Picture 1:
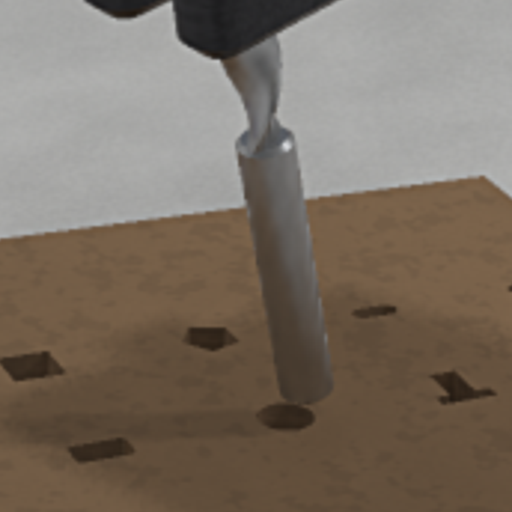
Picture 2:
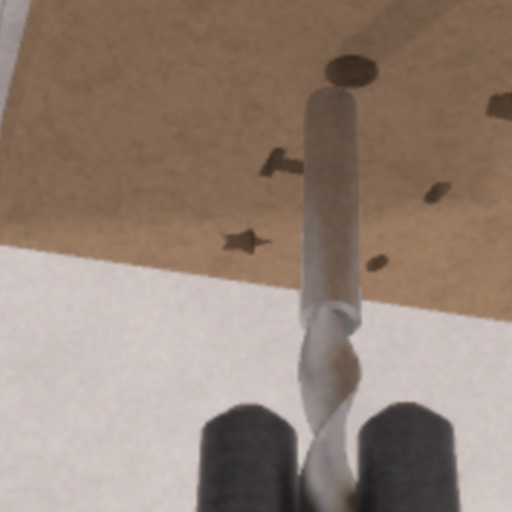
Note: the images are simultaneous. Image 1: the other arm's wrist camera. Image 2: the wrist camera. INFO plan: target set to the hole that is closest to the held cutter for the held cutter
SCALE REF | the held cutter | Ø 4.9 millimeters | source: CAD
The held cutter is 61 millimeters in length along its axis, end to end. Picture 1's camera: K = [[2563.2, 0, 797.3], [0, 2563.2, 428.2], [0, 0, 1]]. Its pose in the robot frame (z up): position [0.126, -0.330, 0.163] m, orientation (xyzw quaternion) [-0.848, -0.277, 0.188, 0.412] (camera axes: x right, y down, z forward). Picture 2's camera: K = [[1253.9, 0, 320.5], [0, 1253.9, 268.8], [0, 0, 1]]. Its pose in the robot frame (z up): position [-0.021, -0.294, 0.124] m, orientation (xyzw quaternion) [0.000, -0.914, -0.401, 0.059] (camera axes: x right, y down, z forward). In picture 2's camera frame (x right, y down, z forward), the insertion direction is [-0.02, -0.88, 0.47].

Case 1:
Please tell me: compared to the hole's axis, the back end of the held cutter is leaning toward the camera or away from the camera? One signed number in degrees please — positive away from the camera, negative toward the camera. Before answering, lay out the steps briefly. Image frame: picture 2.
If it were straight, the held cutter would be seen about 54° from end-on
It's seen about 39° from end-on
Its back end leans 54 - 39 = 15° toward the camera, so its leading end points away from the camera
=> -15
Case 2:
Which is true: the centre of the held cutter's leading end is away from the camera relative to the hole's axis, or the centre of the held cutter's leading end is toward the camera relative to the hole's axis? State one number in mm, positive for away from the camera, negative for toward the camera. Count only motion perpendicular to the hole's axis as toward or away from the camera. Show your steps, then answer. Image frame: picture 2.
Picture 2: leading end at (330, 104), hole at (351, 72)
Picture 1: leading end at (307, 390), hole at (286, 416)
Let g be the gap along the axis, d the offset away from picture 2's camera, and s the offset to the right in picture 2
s ≈ -2.0 mm
In picture 2 it looks 2.9 mm out along the axis: 0.8 g + 0.6 d + 0.01 s = 2.9
In picture 1 it looks 1.8 mm across the axis (right is positive): 0.67 d - 0.74 s = 1.8
Solving: g = 3.3 mm, d = 0.5 mm
=> 0.5
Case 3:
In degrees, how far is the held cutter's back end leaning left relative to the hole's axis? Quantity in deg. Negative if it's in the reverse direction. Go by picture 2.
1
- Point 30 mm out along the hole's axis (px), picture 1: (299, 109)
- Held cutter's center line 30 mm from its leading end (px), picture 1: (260, 113)
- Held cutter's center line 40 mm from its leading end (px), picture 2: (330, 454)
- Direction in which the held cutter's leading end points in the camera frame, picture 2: [0.01, -0.73, 0.69]
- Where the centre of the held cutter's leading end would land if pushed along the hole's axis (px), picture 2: (330, 75)
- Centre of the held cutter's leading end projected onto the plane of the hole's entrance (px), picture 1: (305, 423)
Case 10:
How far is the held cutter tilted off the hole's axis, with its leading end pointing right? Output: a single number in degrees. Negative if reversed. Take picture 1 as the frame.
9
